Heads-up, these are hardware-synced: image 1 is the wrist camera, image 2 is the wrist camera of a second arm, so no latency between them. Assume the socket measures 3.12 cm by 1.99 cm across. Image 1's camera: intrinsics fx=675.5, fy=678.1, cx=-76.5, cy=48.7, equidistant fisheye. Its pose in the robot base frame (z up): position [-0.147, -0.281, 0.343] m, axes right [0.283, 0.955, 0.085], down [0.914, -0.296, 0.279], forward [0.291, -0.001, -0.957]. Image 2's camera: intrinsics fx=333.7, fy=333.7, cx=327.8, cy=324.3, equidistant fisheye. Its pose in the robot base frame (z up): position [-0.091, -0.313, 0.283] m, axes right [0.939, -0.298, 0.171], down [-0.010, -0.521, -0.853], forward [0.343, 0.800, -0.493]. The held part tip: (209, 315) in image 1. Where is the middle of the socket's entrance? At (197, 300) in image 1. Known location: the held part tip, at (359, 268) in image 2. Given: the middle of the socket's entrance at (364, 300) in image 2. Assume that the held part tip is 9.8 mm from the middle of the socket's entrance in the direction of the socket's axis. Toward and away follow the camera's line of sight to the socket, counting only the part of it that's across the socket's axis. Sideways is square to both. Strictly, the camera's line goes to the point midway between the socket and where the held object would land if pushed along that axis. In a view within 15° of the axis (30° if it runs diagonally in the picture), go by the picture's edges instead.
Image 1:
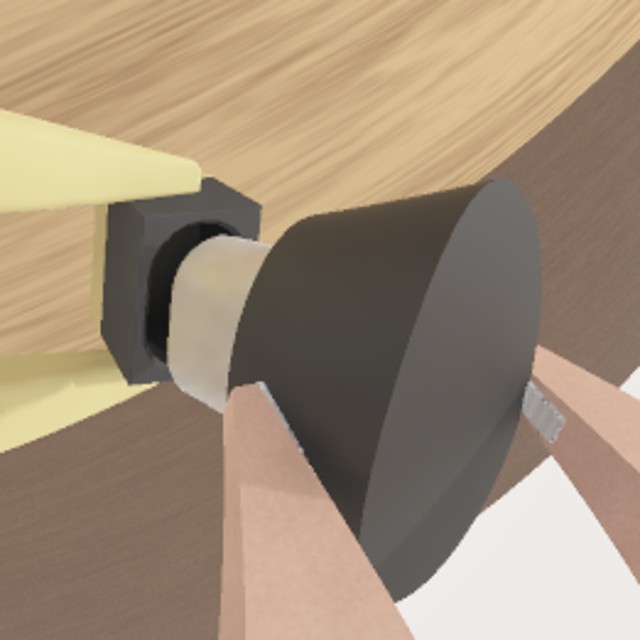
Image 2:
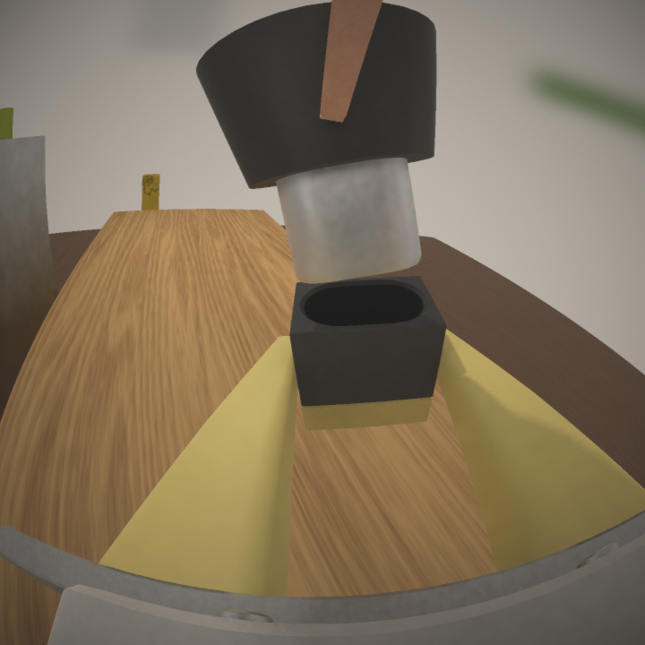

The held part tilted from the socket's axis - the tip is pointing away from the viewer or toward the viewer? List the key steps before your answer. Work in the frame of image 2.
If it were straight, the held part would be seen about 64° from end-on
It's seen about 79° from end-on
Its tail end leans 79 - 64 = 15° away from the viewer, so its tip points toward the viewer
So: toward
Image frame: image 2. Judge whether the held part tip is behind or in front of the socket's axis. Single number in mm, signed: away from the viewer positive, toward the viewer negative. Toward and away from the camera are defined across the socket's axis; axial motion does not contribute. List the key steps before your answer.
Image 2: tip at (359, 268), socket at (364, 300)
Image 1: tip at (209, 315), socket at (197, 300)
Let g be the gap along the axis, d the offset away from image 2's camera, and s the offset to the right in image 2
s ≈ -1.1 mm
In image 2 it looks 7.5 mm out along the axis: 0.86 g + 0.51 d = 7.5
In image 1 it looks -0.3 mm across the axis (right is positive): 0.65 d - 0.76 s = -0.3
Solving: g = 9.8 mm, d = -1.7 mm
So: -1.7
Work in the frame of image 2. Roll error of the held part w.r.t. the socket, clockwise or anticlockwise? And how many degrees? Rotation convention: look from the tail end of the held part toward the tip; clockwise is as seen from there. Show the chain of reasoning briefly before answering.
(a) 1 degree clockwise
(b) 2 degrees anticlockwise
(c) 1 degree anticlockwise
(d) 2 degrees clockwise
Across its tip, its midline runs from (300, 278) to (417, 259)
Matched to the socket, that would run from (300, 279) to (416, 259)
So it's rolled about 2° clockwise
So: d
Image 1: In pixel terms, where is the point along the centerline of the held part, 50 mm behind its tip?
(432, 399)
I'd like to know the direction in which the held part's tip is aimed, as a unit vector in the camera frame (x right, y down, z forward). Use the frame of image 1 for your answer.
[-0.25, 0.08, 0.97]
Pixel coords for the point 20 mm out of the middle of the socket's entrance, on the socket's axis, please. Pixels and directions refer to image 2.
(363, 225)
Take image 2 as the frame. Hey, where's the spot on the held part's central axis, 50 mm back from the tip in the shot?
(320, 68)
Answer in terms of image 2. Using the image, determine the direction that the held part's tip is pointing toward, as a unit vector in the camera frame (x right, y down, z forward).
[0.18, 0.92, 0.34]
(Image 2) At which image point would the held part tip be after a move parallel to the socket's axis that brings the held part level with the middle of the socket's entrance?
(359, 303)
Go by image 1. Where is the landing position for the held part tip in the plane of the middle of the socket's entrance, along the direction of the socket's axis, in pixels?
(190, 294)
